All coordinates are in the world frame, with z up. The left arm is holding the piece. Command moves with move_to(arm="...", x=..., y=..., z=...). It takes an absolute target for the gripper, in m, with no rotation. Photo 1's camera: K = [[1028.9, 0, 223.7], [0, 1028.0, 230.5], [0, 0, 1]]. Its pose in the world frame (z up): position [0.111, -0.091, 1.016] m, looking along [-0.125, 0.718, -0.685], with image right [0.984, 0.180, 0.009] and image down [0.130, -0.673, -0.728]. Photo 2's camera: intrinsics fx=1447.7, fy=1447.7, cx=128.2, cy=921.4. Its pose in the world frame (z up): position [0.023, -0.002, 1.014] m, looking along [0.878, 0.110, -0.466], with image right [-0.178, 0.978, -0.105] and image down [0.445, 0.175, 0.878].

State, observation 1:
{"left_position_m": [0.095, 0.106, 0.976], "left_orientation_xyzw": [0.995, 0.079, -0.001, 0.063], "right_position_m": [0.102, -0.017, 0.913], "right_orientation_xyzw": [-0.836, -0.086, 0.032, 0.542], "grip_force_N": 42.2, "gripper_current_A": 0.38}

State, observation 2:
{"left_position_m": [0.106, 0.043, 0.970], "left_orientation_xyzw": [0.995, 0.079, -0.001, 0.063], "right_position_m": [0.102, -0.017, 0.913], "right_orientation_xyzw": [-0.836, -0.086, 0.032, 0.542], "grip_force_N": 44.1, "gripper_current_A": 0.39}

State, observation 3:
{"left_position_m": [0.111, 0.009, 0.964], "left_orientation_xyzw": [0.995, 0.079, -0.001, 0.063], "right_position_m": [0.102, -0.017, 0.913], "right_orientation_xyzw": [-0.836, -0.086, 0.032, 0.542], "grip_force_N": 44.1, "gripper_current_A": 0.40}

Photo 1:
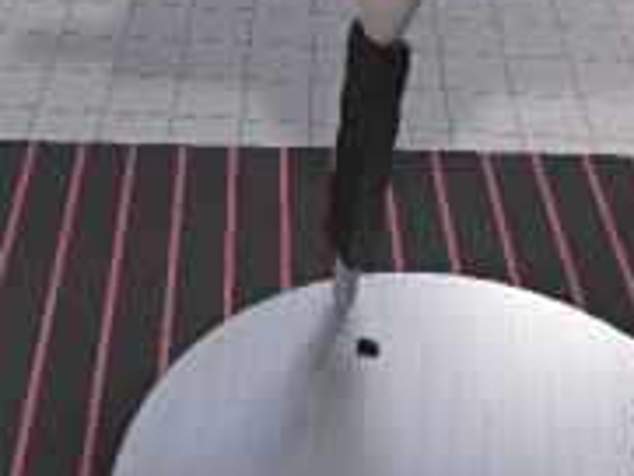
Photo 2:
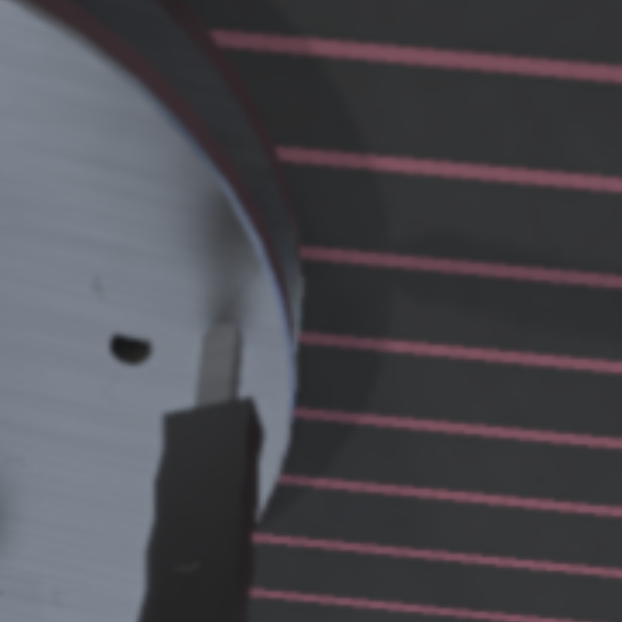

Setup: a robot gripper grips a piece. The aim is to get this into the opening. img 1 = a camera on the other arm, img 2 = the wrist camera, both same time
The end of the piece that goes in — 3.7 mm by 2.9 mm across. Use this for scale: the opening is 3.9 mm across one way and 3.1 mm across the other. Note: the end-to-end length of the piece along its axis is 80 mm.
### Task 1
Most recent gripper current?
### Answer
0.40 A
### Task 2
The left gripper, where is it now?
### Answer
[0.111, 0.009, 0.964]
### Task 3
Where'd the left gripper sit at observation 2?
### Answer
[0.106, 0.043, 0.970]
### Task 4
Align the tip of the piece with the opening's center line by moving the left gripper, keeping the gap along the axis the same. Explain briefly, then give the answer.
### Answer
Now at [0.111, 0.009, 0.964]
Move by [0.004, -0.008, 0.000]
x: 0.111 + 0.004 = 0.115
y: 0.009 - 0.008 = 0.001
z: 0.964 + 0.000 = 0.964
Answer: move_to(arm="left", x=0.115, y=0.001, z=0.964)
